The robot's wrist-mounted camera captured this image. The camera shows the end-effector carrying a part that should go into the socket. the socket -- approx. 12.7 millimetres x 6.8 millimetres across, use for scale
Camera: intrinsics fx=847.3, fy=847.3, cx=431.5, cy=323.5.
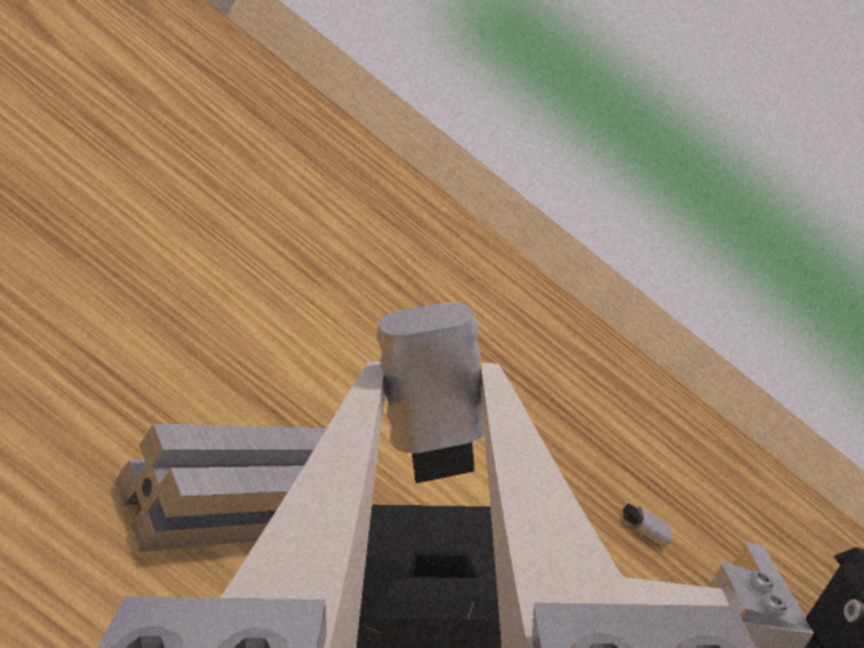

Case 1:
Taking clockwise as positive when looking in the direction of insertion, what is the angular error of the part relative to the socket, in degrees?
-13°

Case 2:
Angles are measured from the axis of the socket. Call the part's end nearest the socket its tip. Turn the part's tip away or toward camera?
toward

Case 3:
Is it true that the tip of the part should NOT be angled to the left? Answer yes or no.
no

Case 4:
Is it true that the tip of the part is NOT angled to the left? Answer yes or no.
yes

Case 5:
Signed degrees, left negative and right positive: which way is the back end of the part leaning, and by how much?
-6°

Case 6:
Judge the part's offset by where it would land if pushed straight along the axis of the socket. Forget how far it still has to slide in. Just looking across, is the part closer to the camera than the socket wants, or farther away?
farther away
